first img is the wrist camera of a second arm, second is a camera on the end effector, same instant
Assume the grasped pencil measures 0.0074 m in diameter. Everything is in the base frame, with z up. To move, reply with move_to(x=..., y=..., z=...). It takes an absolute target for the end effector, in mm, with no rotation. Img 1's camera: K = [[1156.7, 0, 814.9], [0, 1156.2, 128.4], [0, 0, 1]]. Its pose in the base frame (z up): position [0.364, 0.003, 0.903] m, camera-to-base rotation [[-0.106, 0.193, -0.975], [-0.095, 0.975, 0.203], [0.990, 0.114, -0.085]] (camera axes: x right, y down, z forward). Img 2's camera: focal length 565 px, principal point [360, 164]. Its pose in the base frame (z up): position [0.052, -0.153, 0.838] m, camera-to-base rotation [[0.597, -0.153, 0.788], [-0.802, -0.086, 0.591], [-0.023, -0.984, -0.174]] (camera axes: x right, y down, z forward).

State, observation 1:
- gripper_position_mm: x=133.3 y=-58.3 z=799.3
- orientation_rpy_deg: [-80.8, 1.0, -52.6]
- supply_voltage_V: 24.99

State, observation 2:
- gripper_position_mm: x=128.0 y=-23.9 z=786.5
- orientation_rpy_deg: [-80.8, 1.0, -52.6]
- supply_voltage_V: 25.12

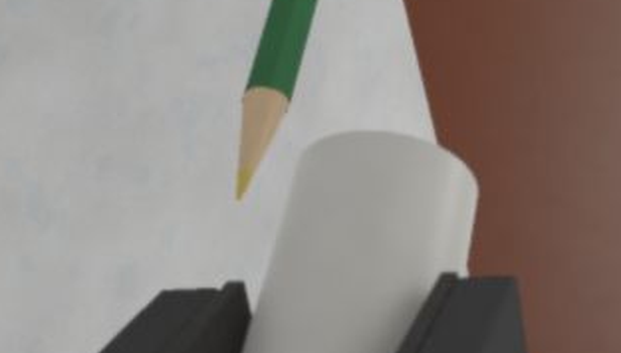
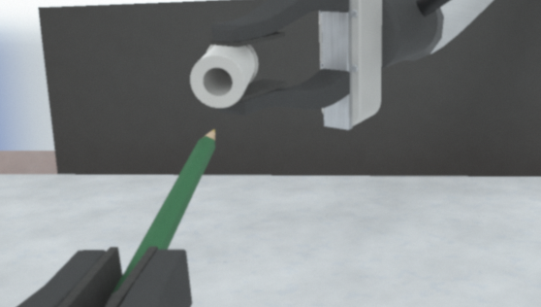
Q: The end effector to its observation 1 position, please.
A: move_to(x=133.3, y=-58.3, z=799.3)
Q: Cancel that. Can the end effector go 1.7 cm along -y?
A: move_to(x=128.0, y=-40.9, z=786.5)
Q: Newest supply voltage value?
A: 25.12 V
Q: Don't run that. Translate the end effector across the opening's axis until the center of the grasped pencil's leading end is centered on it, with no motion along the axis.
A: move_to(x=127.3, y=-29.4, z=808.0)
